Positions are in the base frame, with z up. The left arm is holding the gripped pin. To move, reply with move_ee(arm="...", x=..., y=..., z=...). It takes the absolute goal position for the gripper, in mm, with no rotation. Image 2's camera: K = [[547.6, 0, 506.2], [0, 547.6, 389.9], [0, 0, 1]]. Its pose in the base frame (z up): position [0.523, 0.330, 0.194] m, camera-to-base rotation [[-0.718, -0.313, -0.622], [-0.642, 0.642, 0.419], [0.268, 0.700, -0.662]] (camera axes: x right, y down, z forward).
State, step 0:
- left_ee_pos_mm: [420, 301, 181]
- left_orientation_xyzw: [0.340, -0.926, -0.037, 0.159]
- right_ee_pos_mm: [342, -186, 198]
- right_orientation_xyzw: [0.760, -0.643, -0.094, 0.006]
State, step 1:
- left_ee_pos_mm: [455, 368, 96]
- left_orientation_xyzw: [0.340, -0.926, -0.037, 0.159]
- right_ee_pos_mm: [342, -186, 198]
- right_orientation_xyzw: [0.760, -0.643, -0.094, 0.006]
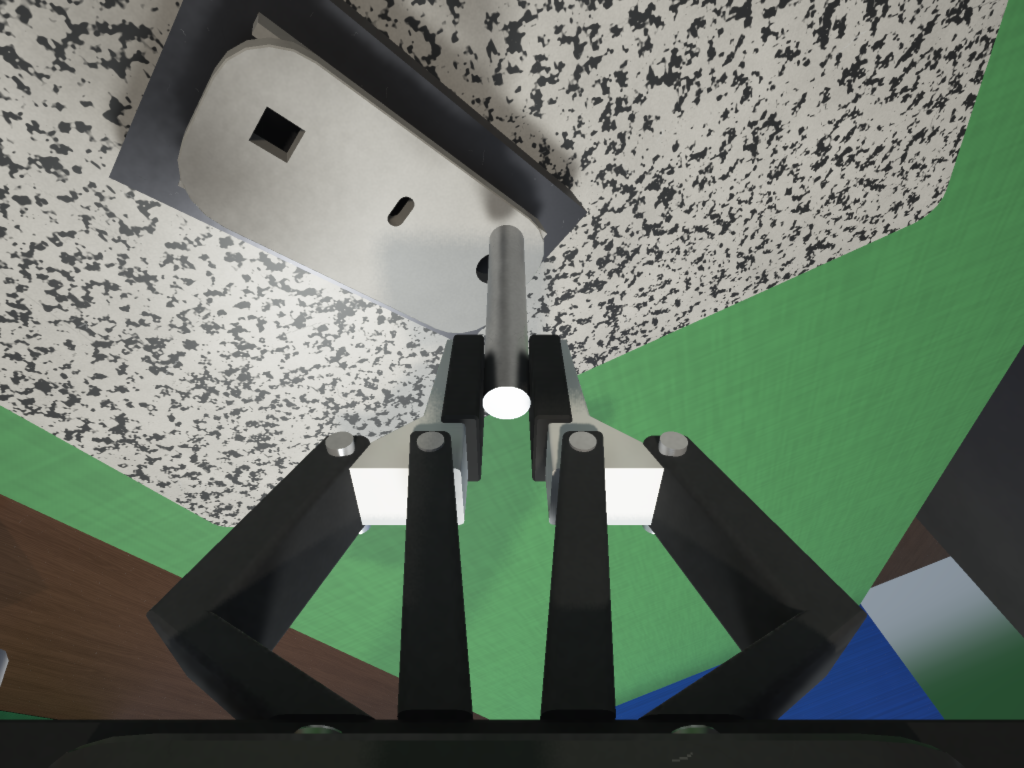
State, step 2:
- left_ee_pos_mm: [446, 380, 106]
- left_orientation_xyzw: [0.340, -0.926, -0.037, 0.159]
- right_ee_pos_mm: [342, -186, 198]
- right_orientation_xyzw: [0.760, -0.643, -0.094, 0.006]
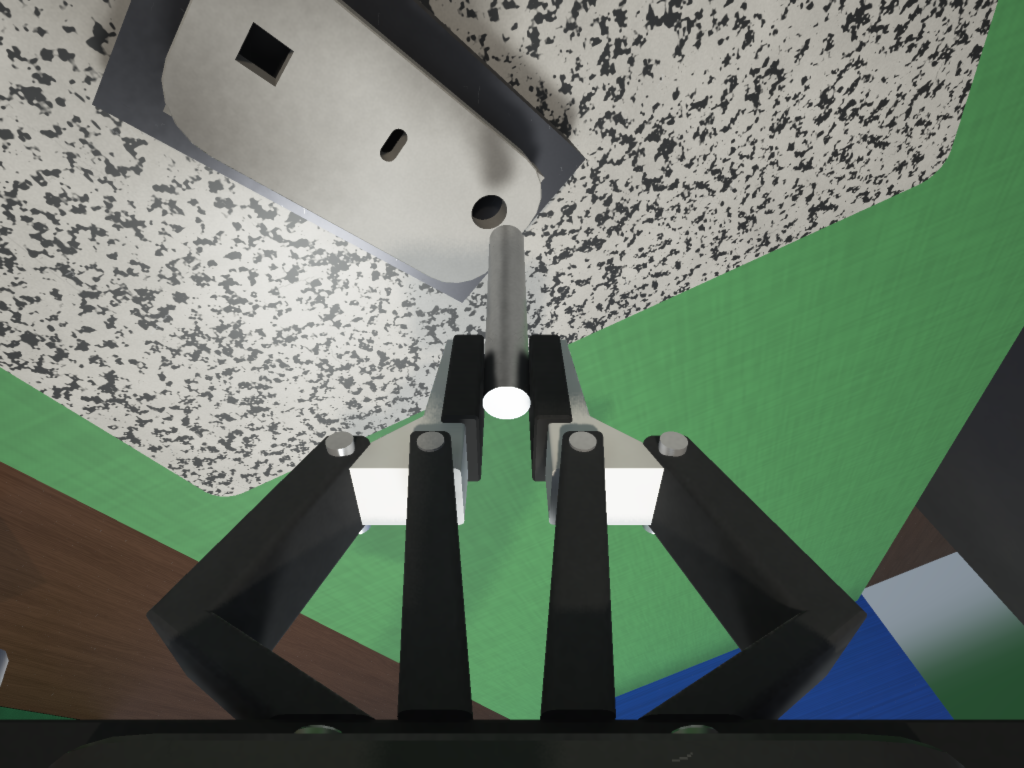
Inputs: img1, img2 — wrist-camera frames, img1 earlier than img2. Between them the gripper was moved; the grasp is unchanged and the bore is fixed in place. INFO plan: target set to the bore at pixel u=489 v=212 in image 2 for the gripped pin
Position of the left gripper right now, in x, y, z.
[446, 380, 106]

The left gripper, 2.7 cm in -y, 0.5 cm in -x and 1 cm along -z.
move_ee(arm="left", x=441, y=353, z=96)

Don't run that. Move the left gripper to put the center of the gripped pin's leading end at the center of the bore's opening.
move_ee(arm="left", x=446, y=381, z=87)
